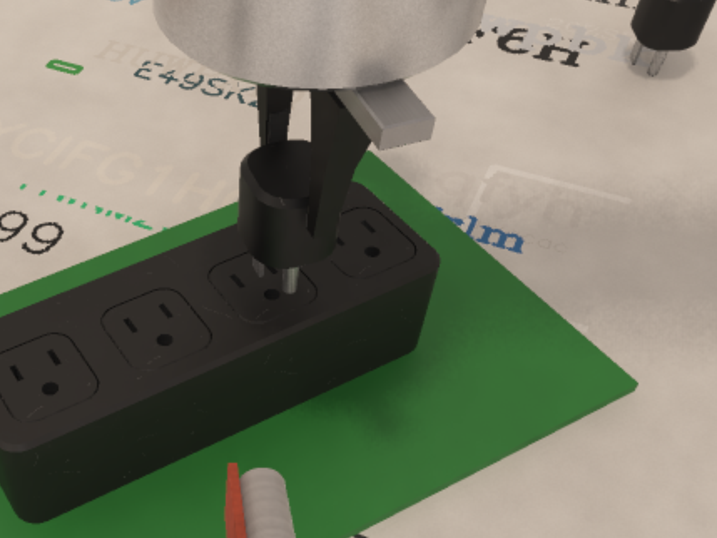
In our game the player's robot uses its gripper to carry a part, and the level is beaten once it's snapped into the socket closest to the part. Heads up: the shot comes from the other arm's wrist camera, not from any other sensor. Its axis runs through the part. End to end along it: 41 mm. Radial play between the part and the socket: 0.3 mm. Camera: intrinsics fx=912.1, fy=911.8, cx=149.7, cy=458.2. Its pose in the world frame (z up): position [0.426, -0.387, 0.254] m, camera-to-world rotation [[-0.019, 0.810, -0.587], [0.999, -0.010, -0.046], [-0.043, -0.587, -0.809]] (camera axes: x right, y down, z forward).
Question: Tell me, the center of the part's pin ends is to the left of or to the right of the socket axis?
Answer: Right
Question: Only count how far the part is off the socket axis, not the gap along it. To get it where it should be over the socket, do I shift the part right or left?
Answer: left
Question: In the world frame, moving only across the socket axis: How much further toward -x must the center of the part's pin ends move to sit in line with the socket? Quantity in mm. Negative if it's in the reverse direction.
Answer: 3.1
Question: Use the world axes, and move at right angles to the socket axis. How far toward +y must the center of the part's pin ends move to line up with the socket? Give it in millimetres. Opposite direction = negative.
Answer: -5.9
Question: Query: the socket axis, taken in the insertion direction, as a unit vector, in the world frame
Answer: [0.00, 0.00, -1.00]
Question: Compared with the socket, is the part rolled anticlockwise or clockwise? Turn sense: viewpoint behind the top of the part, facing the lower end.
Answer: Clockwise
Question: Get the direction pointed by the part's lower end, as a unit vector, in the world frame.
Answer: [0.01, 0.00, -1.00]
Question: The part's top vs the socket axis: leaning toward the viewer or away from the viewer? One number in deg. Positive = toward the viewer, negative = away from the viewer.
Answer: 0
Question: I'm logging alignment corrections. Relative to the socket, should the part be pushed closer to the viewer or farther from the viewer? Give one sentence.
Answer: It should be pushed farther from the viewer.
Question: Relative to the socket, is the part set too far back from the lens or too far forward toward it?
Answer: Too far forward toward the lens, 2.4 mm.
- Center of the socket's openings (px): (262, 283)
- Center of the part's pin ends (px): (282, 277)
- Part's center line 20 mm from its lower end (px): (287, 227)
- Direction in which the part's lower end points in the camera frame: [0.04, 0.59, 0.80]
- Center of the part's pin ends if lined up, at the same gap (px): (263, 271)
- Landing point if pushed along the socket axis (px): (280, 289)
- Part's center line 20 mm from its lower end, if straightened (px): (287, 227)
